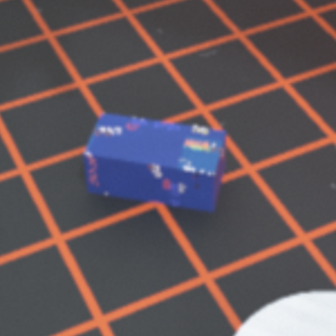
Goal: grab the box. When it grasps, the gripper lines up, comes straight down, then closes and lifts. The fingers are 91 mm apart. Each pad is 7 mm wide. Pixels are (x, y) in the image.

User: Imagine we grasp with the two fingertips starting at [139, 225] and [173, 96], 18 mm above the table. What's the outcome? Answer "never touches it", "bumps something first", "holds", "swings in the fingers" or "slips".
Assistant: holds
